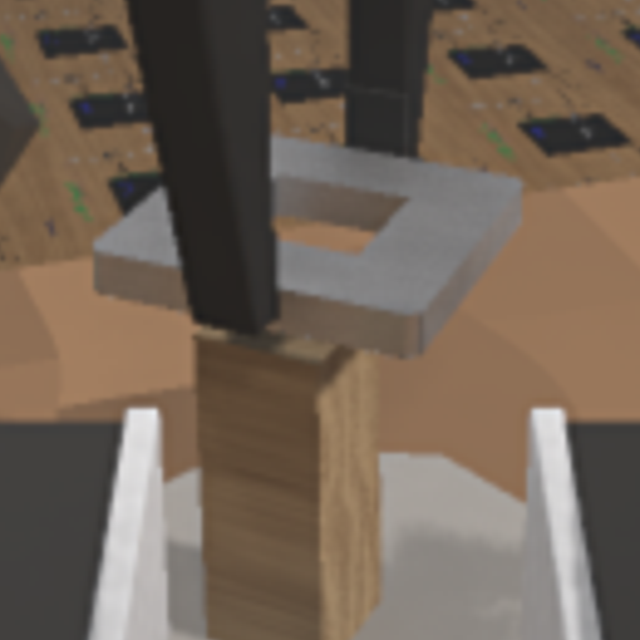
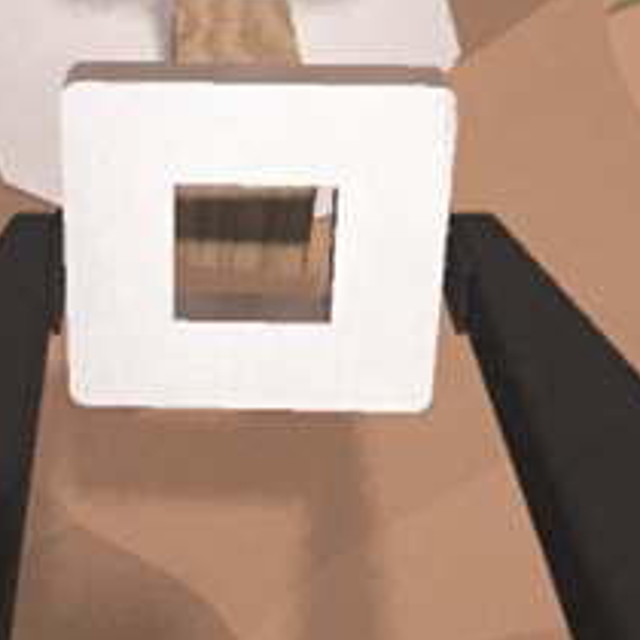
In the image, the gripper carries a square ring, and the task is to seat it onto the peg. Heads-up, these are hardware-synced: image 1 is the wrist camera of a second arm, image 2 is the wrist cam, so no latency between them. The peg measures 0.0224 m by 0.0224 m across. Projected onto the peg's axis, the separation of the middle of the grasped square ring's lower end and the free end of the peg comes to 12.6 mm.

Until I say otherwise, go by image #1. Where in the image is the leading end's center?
(315, 255)

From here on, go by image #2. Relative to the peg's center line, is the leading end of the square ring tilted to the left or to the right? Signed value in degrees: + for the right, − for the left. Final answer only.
+2

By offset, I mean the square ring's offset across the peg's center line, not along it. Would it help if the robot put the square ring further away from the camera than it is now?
Yes

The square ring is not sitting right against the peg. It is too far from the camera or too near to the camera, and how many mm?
Too near to the camera, by 5.2 mm.

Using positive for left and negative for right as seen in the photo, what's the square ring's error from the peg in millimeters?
-1.0 mm

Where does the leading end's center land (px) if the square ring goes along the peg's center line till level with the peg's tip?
(246, 180)

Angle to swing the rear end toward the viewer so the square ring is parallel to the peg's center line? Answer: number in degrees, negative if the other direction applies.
-2

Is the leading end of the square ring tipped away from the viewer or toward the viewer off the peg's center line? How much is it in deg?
Away, 2°

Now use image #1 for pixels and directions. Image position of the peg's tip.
(287, 318)

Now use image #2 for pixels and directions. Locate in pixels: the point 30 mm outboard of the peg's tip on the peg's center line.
(256, 332)

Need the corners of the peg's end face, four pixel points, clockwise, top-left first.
(178, 142), (323, 152), (305, 273), (166, 264)

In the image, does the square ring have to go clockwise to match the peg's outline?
Yes.

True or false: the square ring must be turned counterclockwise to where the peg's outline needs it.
False

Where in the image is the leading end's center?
(252, 226)

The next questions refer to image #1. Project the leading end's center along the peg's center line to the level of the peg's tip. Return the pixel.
(316, 325)

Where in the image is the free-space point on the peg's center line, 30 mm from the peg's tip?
(283, 149)

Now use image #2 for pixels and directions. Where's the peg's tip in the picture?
(243, 209)

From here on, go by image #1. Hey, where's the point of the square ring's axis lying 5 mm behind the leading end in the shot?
(316, 226)

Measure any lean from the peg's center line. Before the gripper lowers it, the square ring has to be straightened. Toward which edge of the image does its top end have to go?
Left

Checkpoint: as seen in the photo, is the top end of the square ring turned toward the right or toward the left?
right
